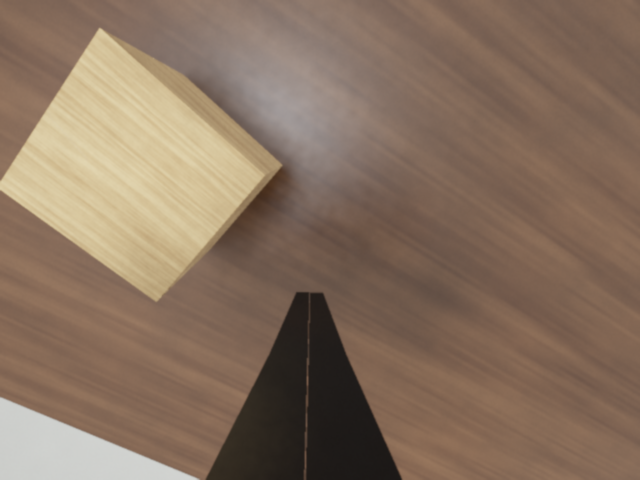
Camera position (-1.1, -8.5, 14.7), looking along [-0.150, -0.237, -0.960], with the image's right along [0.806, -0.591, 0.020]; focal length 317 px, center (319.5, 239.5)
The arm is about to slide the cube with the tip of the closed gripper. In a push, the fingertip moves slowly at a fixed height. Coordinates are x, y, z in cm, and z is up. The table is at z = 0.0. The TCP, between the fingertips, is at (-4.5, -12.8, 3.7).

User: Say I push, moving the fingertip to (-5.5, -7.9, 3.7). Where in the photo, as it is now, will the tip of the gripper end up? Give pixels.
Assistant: (201, 211)

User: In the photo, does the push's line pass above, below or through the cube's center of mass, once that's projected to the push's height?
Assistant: Through it

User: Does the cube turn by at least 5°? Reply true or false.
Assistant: false

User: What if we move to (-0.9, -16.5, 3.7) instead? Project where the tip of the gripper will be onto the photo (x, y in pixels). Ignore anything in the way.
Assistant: (440, 316)

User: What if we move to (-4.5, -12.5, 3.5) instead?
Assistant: (303, 288)
